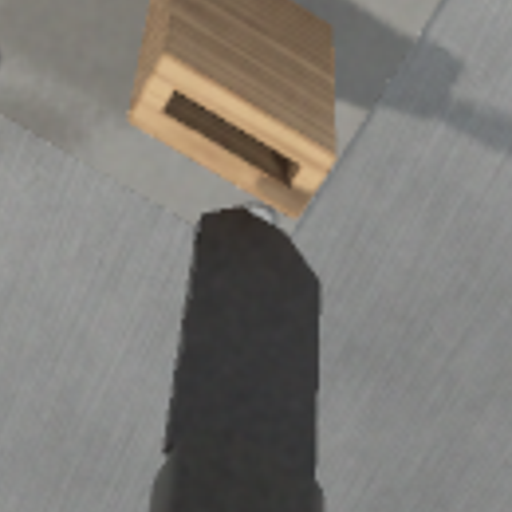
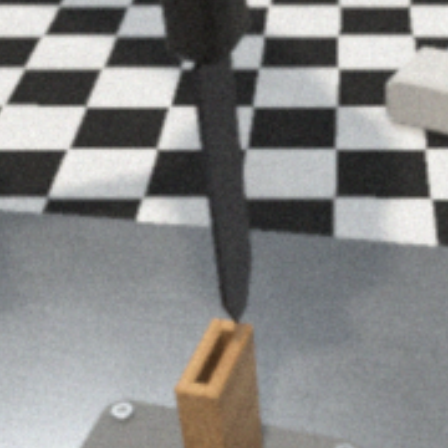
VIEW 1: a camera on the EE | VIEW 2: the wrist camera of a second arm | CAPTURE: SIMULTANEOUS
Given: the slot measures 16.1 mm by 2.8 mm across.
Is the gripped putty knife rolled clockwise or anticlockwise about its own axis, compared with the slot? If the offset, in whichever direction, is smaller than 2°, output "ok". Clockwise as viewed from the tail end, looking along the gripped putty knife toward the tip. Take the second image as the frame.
ok
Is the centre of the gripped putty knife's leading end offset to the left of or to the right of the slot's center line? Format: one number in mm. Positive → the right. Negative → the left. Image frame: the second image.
+5.9
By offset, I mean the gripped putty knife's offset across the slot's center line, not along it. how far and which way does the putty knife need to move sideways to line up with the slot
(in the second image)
5.9 mm left
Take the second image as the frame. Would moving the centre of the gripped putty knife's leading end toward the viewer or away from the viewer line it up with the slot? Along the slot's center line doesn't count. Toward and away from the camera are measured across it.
toward
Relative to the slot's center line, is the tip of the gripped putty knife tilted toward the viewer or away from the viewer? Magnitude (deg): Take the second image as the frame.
away, 1°
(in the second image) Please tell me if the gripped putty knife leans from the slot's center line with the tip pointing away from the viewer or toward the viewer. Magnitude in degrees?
away, 1°
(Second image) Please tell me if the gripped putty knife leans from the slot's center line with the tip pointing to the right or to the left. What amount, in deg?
right, 1°
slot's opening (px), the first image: (232, 140)
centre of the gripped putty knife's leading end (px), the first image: (261, 221)
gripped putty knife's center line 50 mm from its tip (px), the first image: (241, 459)
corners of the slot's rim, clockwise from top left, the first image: (174, 90), (301, 166), (288, 187), (162, 112)
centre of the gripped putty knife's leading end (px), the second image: (241, 314)
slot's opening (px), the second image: (214, 355)
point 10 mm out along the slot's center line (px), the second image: (210, 316)
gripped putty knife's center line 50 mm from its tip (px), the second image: (213, 75)
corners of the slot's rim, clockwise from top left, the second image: (221, 328), (234, 330), (207, 384), (193, 381)
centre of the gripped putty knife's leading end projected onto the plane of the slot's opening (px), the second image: (243, 338)
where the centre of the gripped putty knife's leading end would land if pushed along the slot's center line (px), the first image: (263, 197)
